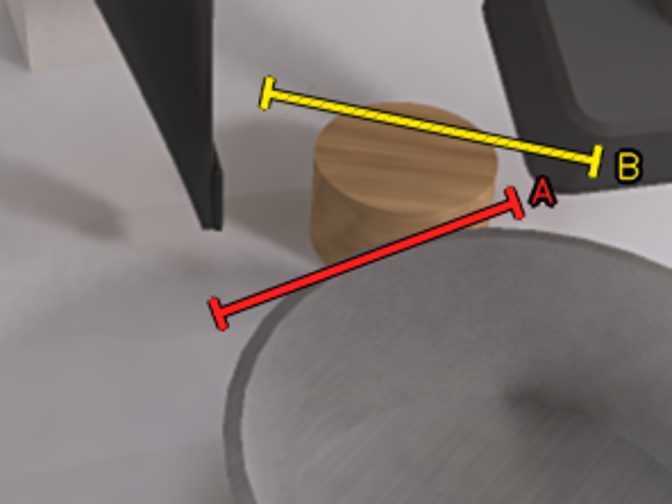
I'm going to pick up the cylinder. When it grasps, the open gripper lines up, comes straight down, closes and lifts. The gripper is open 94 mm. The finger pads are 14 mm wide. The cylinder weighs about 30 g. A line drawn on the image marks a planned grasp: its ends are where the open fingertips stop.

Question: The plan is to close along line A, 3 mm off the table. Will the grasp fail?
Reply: No
